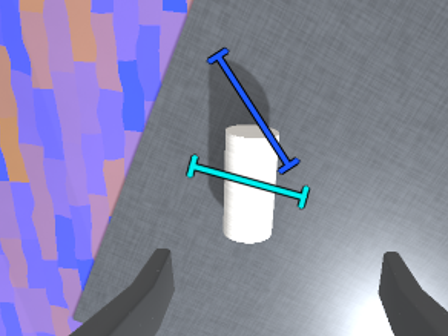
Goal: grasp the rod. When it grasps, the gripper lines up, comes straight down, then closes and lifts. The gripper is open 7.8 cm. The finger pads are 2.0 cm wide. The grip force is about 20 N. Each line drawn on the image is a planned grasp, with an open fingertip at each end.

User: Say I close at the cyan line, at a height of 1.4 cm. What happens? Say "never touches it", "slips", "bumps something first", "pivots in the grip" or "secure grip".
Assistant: secure grip
